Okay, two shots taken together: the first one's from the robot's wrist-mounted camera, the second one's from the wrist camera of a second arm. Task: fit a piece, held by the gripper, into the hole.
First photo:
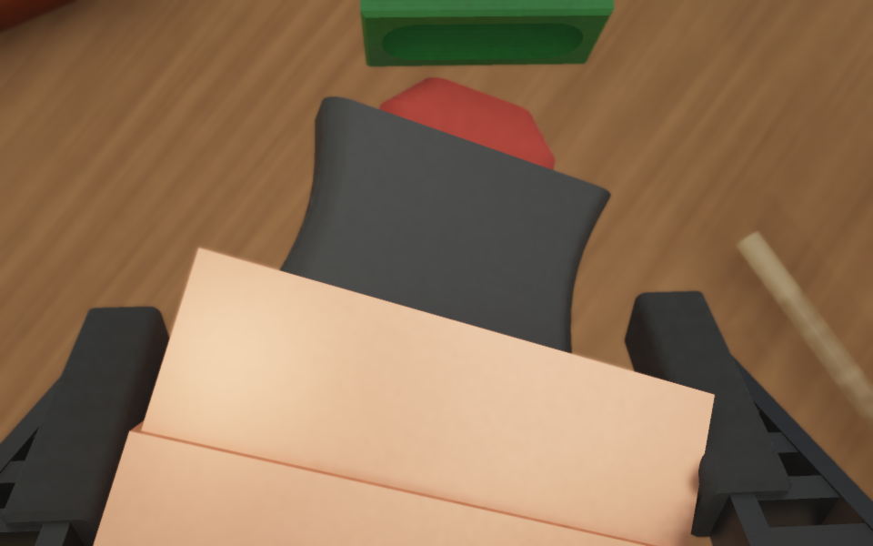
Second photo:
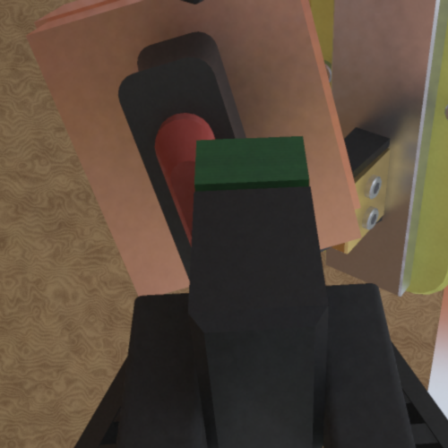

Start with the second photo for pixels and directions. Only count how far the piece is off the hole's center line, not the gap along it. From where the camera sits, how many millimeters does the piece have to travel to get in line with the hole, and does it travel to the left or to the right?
5.6 mm, to the right

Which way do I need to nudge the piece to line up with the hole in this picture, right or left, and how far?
Right, 5.6 mm

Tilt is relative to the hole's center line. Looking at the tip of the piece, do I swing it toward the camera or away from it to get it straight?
Away

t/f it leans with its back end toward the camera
false
